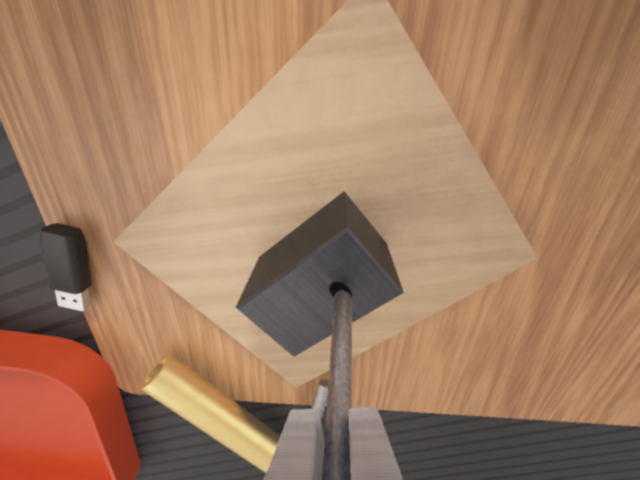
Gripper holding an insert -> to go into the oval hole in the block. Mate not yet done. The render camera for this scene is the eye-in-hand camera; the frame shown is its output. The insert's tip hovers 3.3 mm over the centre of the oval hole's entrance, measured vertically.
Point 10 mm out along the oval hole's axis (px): (341, 314)
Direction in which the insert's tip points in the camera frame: [0.08, -0.60, 0.79]
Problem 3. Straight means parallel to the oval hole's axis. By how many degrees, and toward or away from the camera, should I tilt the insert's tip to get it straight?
9.9 degrees, away from the camera.
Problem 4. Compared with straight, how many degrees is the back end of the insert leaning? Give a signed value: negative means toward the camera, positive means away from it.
+9.9°
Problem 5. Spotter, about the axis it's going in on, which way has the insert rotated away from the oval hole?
Clockwise
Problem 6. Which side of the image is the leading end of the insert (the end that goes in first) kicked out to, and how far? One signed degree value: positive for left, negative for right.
-3.0°
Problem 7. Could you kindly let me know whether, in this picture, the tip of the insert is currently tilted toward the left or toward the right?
The tip is tilted toward the right.
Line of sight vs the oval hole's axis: 36.6°
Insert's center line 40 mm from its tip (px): (337, 466)
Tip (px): (342, 300)
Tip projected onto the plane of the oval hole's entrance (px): (342, 293)
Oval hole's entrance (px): (340, 292)
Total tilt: 10.3°
